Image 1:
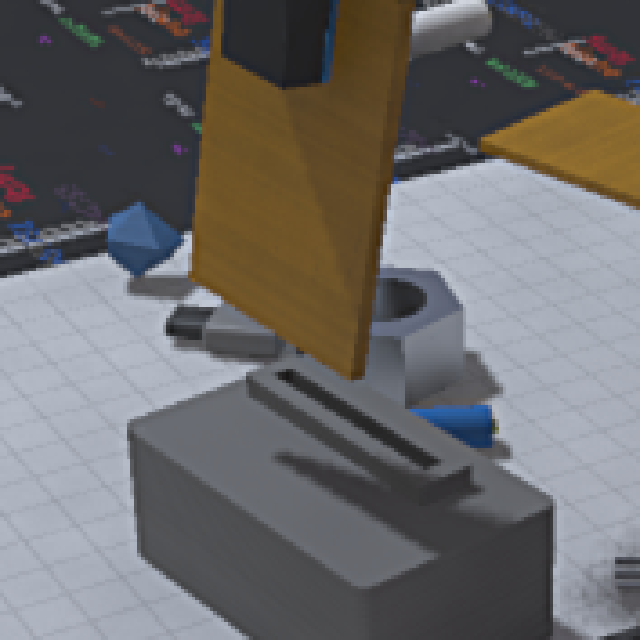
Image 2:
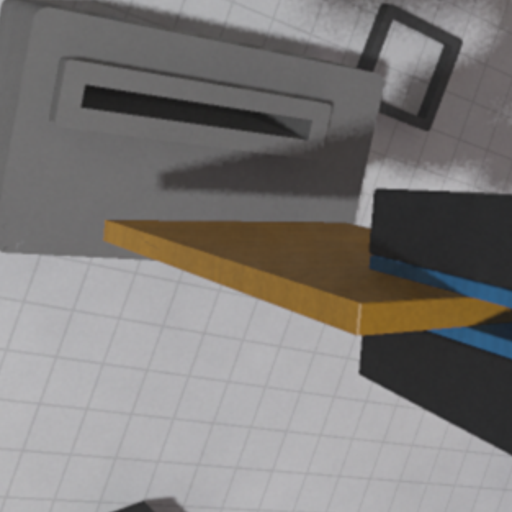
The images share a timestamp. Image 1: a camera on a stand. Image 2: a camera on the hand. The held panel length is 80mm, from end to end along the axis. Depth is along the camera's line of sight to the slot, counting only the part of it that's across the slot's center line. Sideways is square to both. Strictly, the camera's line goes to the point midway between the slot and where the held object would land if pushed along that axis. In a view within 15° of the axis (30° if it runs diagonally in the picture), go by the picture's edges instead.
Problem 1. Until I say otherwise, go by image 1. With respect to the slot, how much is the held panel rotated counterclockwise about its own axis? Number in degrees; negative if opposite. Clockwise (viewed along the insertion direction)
3
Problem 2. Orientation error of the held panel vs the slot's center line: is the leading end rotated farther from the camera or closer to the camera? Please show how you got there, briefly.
If it were straight, the held panel would be seen about 63° from end-on
It's seen about 65° from end-on
Its rear end leans 65 - 63 = 2° farther from the camera, so its leading end points closer to the camera
=> closer
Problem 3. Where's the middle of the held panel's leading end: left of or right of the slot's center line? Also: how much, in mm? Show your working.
Leading end at [273, 327], slot at [355, 417]
Gap along the axis ≈ 28.0 mm
Pushed straight in, it lands at [280, 443]
Its miss has a component of 75.9 px left
Scale that way ≈ 4.64 px/mm
Offset = 75.9 / 4.64 = 16.4 mm
=> left, 16.4 mm
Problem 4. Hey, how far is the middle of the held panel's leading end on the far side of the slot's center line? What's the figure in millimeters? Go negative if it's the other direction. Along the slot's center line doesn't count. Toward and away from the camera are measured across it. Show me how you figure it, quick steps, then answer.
Image 1: leading end at [273, 327], slot at [355, 417]
Image 2: leading end at [233, 230], slot at [205, 114]
Let g be the gap along the axis, d the offset away from image 1's camera, and s the offset to the right in image 1
s ≈ -16.4 mm
In image 1 it looks 19.3 mm out along the axis: 0.87 g + 0.49 d + 0.01 s = 19.3
In image 2 it looks 14.9 mm out along the axis: 0.41 g - 0.86 d + 0.31 s = 14.9
Solving: g = 28.0 mm, d = -9.9 mm
=> -9.9
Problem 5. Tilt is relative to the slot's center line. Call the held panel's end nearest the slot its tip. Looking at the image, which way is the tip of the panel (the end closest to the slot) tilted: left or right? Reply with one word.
left
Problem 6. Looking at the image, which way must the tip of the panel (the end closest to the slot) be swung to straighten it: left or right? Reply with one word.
right
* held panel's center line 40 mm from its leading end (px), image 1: [294, 147]
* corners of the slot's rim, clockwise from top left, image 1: [272, 374], [290, 367], [443, 462], [425, 470]
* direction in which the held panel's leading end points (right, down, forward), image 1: [-0.16, 0.86, 0.48]
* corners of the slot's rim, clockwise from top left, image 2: [84, 84], [312, 120], [308, 140], [80, 107]
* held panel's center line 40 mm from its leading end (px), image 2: [349, 261]
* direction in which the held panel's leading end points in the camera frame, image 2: [-0.62, -0.05, 0.78]
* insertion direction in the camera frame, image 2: [-0.55, -0.19, 0.81]
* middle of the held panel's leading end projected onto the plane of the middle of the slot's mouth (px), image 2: [183, 196]
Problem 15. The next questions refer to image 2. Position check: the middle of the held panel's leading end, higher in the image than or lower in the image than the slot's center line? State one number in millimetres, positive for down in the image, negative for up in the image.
18.3
